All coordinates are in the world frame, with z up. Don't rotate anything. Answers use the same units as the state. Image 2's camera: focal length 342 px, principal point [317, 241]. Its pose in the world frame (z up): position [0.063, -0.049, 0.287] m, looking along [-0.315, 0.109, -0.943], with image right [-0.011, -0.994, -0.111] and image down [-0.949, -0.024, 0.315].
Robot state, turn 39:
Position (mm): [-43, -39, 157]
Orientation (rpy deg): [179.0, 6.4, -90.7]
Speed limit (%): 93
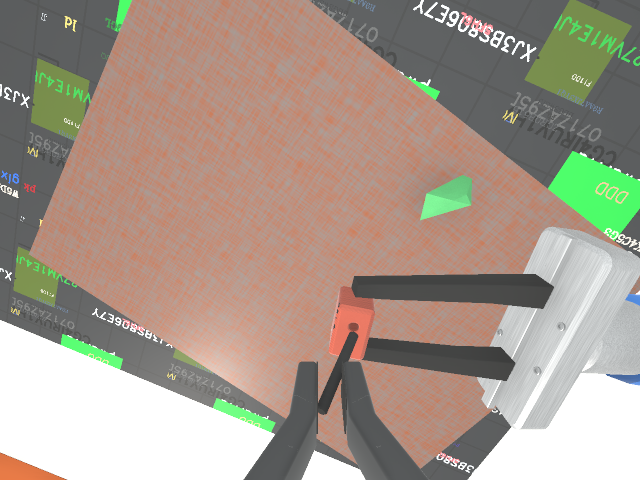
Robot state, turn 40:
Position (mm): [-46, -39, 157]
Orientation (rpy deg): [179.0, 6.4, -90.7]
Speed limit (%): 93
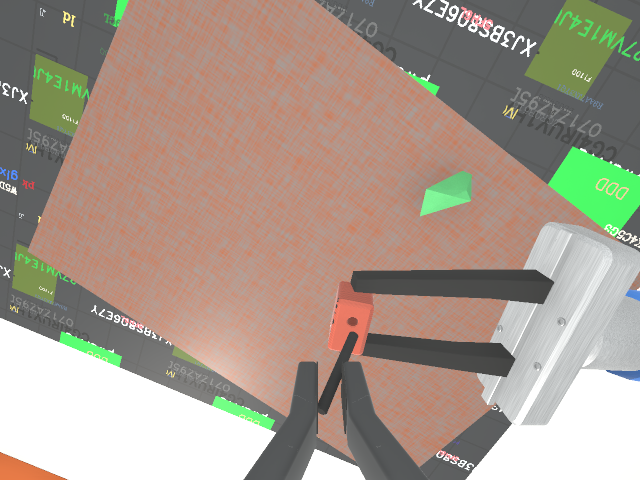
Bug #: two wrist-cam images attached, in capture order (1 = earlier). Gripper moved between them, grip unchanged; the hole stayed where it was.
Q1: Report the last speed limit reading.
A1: 93%
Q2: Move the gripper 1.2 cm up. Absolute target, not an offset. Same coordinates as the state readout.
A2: [-46, -39, 169]
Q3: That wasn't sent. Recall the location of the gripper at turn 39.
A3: [-43, -39, 157]
